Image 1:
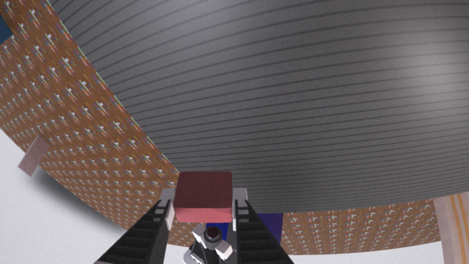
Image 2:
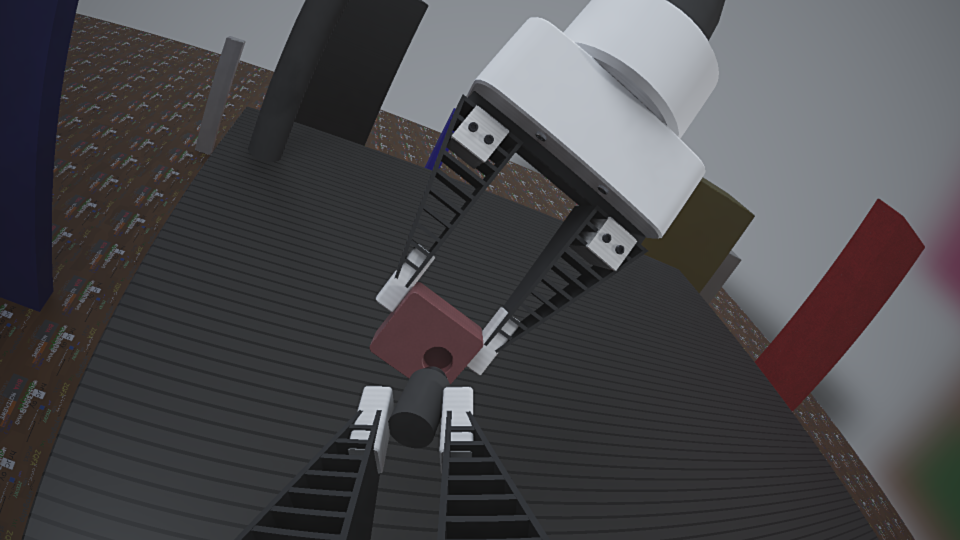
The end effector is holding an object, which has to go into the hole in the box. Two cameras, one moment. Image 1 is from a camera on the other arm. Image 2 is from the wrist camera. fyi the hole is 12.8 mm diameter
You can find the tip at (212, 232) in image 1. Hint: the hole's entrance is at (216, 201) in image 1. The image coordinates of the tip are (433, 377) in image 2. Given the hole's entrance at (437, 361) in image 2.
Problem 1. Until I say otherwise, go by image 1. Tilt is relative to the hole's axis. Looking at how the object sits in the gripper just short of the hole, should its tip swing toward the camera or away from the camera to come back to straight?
Its tip should swing 15.0° away from the camera.

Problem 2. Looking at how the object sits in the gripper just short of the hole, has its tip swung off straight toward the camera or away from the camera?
Its tip has swung 15.0° toward the camera.

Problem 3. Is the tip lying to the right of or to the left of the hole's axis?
Left

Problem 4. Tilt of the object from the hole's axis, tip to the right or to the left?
Right

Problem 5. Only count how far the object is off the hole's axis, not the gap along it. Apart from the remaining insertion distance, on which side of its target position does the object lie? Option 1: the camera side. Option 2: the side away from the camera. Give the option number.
1

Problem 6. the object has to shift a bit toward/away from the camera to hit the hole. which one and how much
away, 5.9 mm

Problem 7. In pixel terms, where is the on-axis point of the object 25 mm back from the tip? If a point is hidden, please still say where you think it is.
(213, 240)

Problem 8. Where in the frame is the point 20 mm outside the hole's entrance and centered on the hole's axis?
(218, 217)

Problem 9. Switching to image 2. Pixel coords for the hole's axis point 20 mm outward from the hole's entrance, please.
(435, 382)

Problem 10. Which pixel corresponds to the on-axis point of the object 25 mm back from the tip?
(414, 421)

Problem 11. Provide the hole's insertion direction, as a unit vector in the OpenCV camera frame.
[-0.04, -0.24, 0.97]

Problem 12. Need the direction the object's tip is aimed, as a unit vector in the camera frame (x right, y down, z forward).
[0.17, -0.39, 0.90]

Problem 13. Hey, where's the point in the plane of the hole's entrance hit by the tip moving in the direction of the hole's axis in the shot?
(437, 343)

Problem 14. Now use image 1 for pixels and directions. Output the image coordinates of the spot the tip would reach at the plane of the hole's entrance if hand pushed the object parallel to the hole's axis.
(209, 208)
